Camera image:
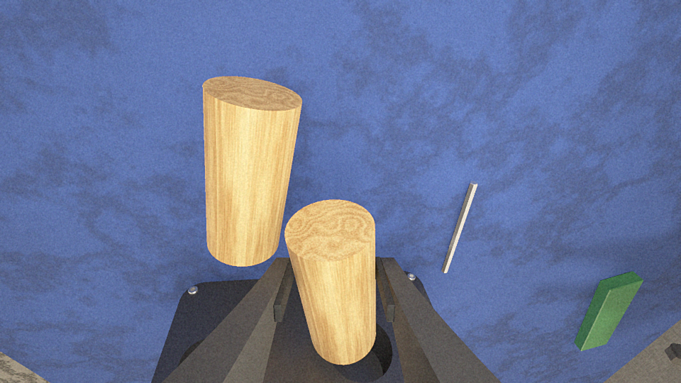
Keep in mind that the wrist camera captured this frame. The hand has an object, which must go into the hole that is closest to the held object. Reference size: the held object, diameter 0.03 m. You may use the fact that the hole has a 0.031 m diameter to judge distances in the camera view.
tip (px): [343, 330]
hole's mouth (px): [360, 346]
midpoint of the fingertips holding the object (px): [335, 262]
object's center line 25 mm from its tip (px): [339, 298]
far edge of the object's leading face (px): [349, 302]
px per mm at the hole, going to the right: 2.1
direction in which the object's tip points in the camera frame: [0.08, 0.81, 0.59]
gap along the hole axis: 9.4 mm
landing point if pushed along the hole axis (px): [341, 340]
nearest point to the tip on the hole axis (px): [362, 336]
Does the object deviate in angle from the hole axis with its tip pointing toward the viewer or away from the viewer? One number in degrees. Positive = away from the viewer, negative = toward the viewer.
3
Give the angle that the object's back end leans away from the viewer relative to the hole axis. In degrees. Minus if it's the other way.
-3
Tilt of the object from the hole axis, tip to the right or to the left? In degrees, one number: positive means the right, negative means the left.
9
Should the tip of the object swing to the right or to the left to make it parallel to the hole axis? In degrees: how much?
9 degrees left
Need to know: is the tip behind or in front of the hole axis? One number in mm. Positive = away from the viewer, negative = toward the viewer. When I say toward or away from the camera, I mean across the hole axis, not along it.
0.3
